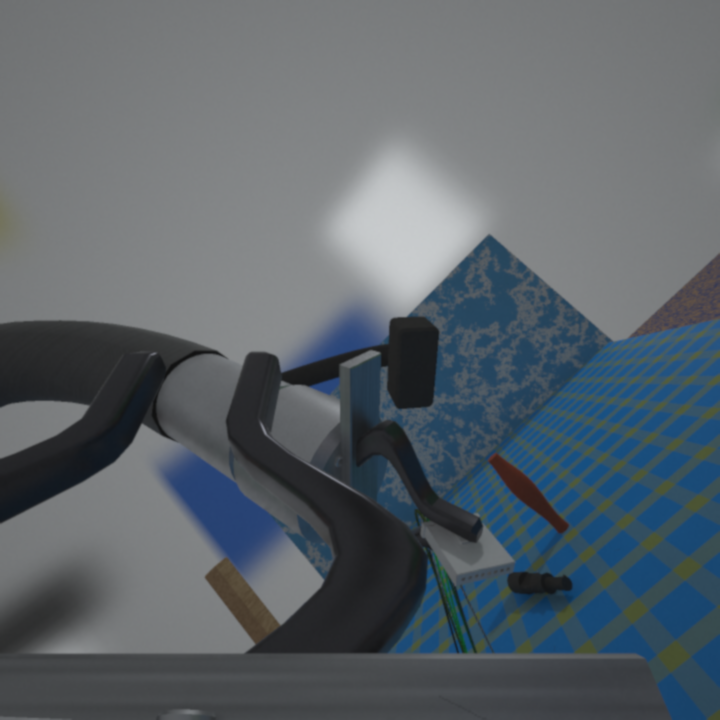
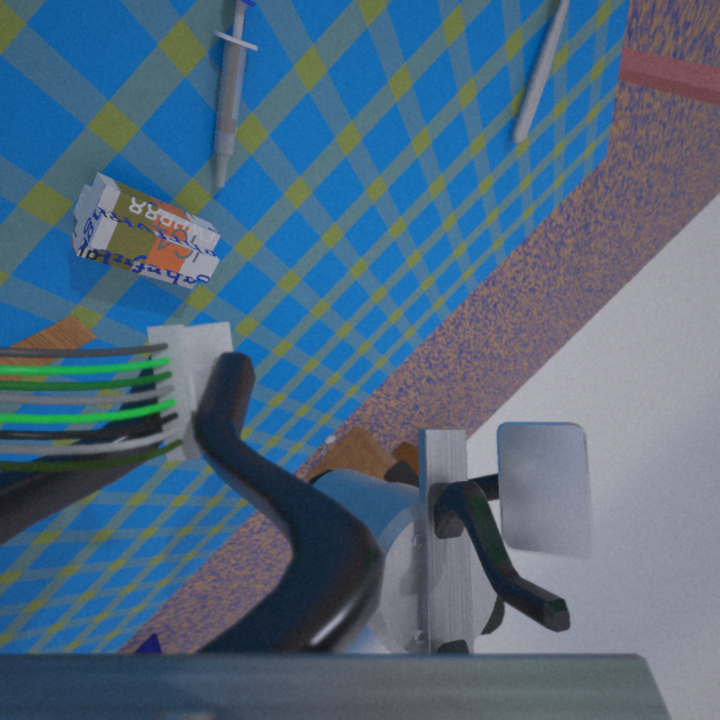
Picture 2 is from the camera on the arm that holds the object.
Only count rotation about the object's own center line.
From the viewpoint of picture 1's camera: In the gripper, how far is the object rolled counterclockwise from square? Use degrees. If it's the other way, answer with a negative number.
-5
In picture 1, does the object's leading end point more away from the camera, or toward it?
toward
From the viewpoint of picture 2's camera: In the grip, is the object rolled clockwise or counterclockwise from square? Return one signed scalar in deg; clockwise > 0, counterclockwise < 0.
-5
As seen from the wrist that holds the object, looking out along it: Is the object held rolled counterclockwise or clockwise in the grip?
counterclockwise
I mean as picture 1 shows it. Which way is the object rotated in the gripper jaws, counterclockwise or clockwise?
clockwise
